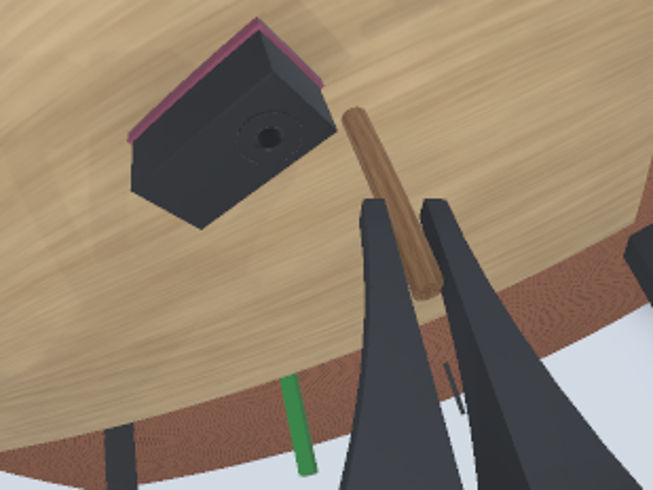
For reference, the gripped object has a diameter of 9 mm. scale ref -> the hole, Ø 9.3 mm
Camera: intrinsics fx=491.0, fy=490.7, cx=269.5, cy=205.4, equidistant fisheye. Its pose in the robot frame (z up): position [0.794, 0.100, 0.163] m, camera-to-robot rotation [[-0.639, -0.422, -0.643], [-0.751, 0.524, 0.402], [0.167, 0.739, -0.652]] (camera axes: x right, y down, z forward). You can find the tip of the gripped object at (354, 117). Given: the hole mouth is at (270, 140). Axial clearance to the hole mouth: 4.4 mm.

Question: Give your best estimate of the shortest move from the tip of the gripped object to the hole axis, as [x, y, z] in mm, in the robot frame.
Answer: [10.3, 27.6, 0.0]

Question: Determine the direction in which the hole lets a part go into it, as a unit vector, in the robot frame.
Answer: [0.00, 0.00, -1.00]

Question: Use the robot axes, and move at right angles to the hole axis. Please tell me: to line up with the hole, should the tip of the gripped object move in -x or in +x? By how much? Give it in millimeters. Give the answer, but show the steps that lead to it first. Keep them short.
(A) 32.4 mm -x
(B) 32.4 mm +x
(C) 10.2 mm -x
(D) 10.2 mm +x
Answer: Move right ≈ -29.5 mm, along [-0.37, -0.93, 0.00]
Move away from the camera ≈ 0.8 mm, along [-0.93, 0.37, 0.00]
x: -29.5 × -0.37 + 0.8 × -0.93 = 10.2 mm
Final answer: D

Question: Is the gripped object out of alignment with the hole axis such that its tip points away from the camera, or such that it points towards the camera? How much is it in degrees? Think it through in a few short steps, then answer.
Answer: If it were straight, the gripped object would be seen about 43° from end-on
It's seen about 43° from end-on
Its back end leans 43 - 43 = 0°
Final answer: 0°
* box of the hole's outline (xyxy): [256, 129, 283, 150]
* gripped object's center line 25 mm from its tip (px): (378, 169)
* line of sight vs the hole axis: 42°
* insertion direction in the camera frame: [-0.17, -0.74, 0.65]
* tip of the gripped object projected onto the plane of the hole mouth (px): (350, 109)
